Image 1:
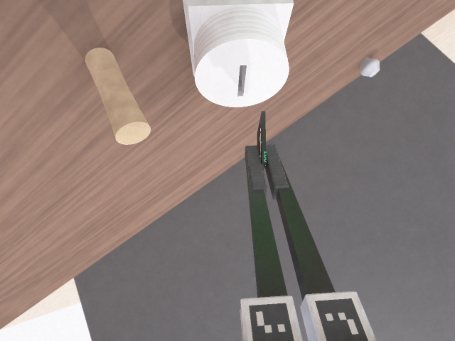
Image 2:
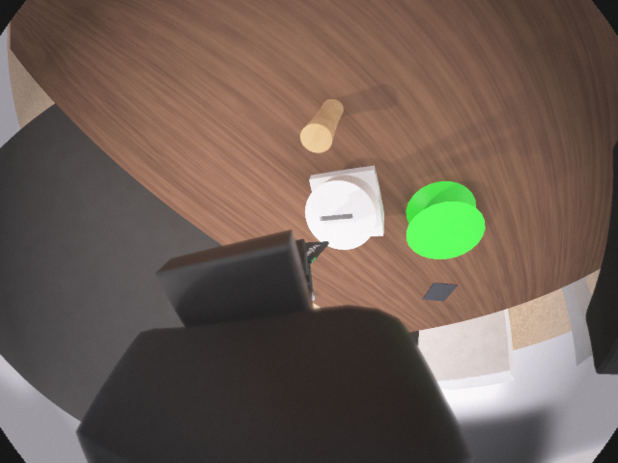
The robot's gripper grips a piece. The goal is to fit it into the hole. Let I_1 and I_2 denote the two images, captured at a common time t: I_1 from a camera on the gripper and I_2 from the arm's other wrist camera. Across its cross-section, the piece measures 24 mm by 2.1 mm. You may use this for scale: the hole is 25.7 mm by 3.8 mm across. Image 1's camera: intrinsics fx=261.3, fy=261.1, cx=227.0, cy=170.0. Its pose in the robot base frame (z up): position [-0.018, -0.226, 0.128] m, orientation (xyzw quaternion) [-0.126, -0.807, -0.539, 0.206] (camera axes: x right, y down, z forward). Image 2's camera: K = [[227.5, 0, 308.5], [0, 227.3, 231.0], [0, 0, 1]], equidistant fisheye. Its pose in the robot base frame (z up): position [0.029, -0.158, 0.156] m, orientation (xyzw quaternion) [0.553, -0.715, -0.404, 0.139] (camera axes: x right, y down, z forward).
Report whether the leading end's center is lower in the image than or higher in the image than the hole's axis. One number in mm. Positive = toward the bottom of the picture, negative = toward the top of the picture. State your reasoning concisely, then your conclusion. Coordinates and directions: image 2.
Leading end at [312, 243], hole at [335, 217]
Gap along the axis ≈ 20.1 mm
Pushed straight in, it lands at [322, 231]
Its miss has a component of 16.5 px toward the bottom of the picture
Scale that way ≈ 1.23 px/mm
Offset = 16.5 / 1.23 = 13.4 mm
Answer: 13.4
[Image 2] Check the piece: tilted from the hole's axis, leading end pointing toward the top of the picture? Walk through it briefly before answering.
Leading end at [312, 243]
10 mm back along its center line: [307, 248]
If it were straight, that would be at [307, 250]
The difference has a component of 1.5 px toward the top of the picture
At about 1.33 px/mm, that's 1.5 / 1.33 = 1.1 mm
Its back end leans asin(1.1 / 10) = 6° that way, so its leading end points toward the bottom of the picture
Answer: No
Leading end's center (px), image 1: [260, 122]
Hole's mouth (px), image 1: [241, 82]
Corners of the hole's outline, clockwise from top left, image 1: [239, 65], [246, 65], [243, 96], [237, 96]
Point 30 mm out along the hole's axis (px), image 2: [322, 234]
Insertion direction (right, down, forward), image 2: [0.37, -0.39, 0.84]
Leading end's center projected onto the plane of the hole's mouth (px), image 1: [257, 95]
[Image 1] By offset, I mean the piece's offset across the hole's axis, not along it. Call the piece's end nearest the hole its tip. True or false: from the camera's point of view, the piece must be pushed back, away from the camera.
False
